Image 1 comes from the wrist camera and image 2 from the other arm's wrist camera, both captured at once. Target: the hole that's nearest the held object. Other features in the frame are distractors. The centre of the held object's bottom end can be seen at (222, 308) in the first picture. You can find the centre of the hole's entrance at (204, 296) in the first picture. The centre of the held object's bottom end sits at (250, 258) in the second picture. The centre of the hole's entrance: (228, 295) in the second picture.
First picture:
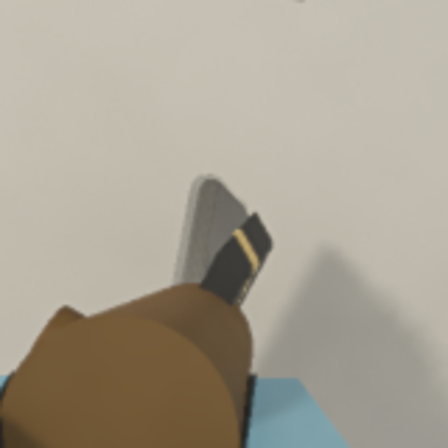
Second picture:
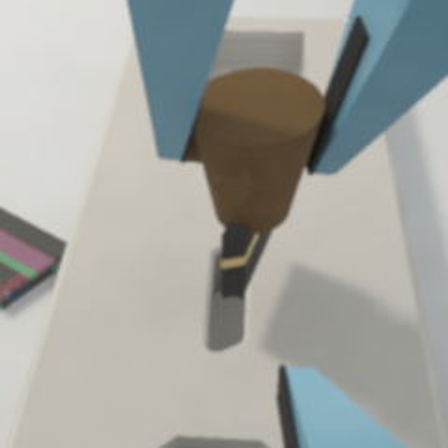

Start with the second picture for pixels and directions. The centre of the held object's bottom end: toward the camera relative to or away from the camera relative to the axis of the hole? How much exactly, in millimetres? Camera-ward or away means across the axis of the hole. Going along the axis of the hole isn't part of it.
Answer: away, 3 mm

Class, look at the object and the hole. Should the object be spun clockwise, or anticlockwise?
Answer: anticlockwise

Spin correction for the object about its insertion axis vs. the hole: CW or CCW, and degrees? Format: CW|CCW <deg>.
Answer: CCW 15
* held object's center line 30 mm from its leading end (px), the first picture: (134, 419)
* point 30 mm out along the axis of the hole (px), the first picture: (119, 396)
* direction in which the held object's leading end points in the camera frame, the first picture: [0.20, -0.32, 0.93]
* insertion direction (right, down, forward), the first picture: [0.20, -0.32, 0.93]
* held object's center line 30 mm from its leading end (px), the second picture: (255, 129)
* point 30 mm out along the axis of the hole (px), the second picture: (230, 174)
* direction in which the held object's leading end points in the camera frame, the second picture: [0.01, 0.76, 0.66]
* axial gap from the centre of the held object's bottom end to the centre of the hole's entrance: 8 mm
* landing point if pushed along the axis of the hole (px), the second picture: (249, 287)
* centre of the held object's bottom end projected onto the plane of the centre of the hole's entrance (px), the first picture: (239, 286)
